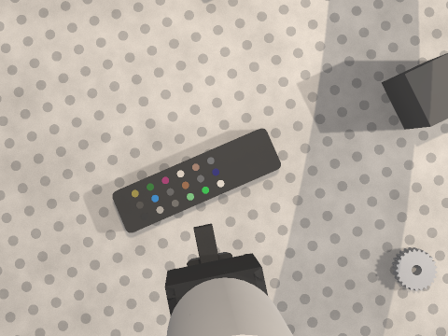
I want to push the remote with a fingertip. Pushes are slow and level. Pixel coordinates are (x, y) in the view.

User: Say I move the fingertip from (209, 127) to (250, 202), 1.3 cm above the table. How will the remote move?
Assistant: It slides, and turns clockwise by about 40° (seen from above).
